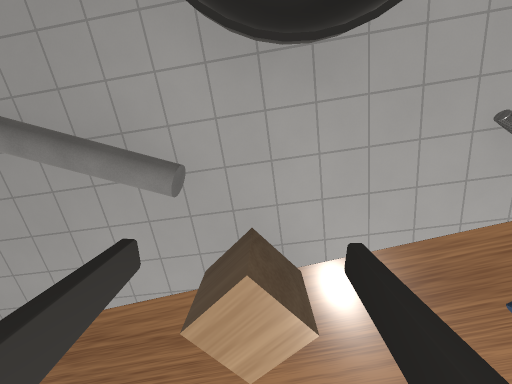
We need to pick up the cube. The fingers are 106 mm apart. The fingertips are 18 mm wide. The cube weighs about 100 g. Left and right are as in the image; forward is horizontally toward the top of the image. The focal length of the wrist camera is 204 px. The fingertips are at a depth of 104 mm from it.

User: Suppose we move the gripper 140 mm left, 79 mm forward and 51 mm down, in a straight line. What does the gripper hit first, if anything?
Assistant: The steel rod

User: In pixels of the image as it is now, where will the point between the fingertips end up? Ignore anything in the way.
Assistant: [35, 103]

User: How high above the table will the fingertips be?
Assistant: 1 mm
